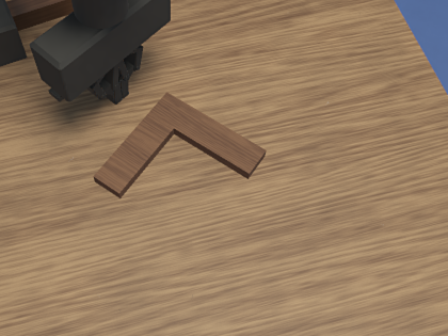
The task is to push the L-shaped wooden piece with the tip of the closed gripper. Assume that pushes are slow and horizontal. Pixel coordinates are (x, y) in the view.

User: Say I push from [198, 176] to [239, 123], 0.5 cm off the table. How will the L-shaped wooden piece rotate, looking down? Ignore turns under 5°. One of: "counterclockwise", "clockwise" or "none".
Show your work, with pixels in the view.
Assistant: In the view, it goes mostly up.
The center of mass is at [176, 142].
The push's line passes right of the center of mass.
Pushing up, right of the center of mass, turns it counterclockwise.
Answer: counterclockwise
